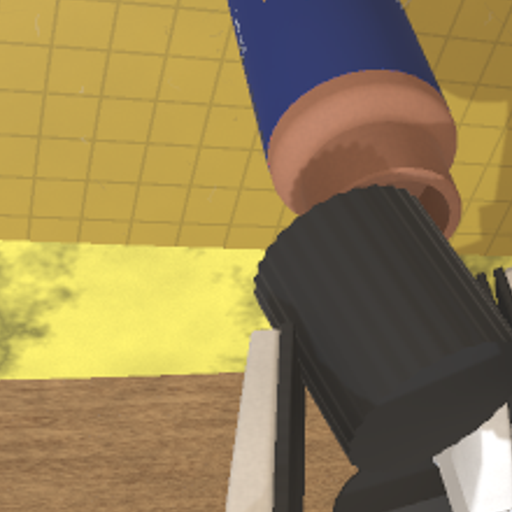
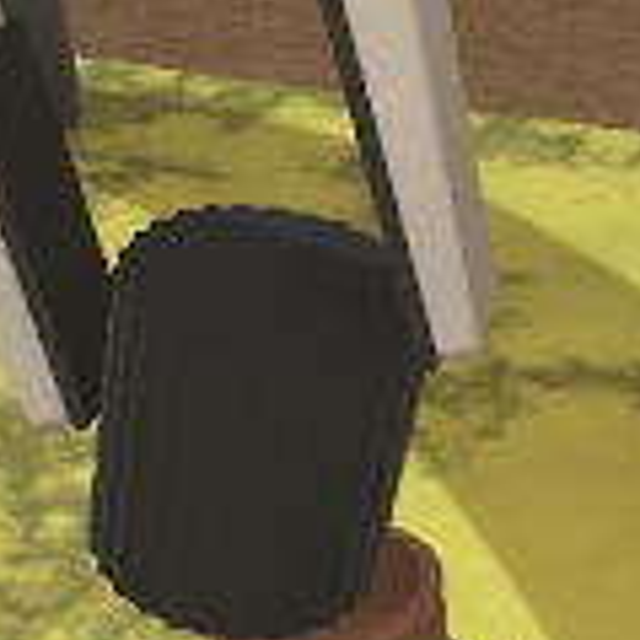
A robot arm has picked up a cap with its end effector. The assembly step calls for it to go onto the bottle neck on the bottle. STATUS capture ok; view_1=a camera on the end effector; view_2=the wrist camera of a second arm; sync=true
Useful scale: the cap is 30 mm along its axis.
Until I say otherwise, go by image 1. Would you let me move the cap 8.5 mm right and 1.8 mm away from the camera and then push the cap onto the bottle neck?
Not yet. Swing the cap's tail end 13° left and 8° towards the camera, pivoting on its leading end. Then make that move, and push it straight on.
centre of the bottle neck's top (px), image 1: (389, 226)
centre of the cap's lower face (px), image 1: (340, 254)
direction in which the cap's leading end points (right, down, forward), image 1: [-0.52, -0.68, 0.53]
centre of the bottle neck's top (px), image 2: (326, 578)
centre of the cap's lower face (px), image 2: (237, 540)
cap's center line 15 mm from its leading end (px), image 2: (257, 421)
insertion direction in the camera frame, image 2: [-0.01, 0.86, 0.52]
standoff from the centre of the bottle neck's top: 3.8 mm
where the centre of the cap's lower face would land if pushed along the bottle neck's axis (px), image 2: (240, 572)
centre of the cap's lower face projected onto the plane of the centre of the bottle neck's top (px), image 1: (334, 236)
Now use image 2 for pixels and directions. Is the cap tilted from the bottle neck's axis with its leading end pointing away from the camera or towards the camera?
away
